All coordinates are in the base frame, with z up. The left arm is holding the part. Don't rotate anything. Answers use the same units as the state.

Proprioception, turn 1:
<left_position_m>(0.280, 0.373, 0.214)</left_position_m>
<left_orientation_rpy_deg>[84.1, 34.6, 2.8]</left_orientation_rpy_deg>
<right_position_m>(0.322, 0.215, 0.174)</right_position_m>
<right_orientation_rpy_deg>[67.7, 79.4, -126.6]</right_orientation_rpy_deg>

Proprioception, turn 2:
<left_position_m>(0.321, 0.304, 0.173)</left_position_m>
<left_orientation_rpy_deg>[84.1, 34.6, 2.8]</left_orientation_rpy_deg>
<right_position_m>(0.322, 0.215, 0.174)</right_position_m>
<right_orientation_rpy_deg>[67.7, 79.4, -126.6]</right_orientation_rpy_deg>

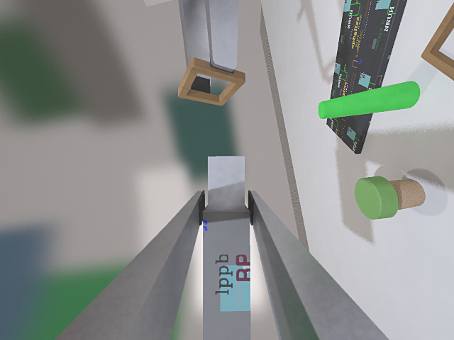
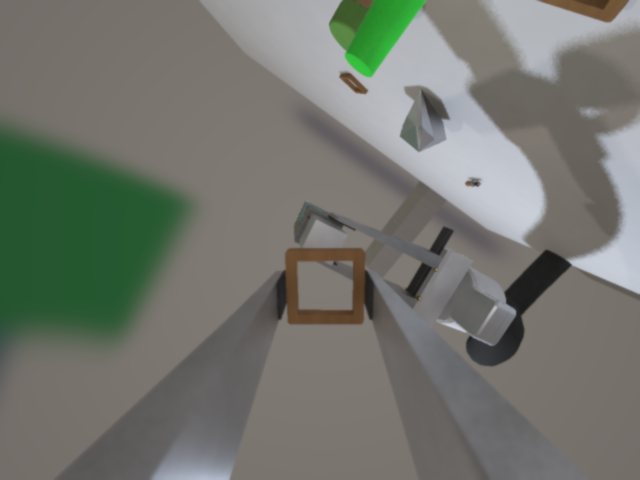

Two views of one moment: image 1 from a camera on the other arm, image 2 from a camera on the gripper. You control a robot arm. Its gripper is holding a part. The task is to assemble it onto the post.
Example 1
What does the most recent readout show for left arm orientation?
[84.1, 34.6, 2.8]
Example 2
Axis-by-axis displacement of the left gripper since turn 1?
(0.041, -0.069, -0.041)
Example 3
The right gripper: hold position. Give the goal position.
(0.322, 0.215, 0.174)
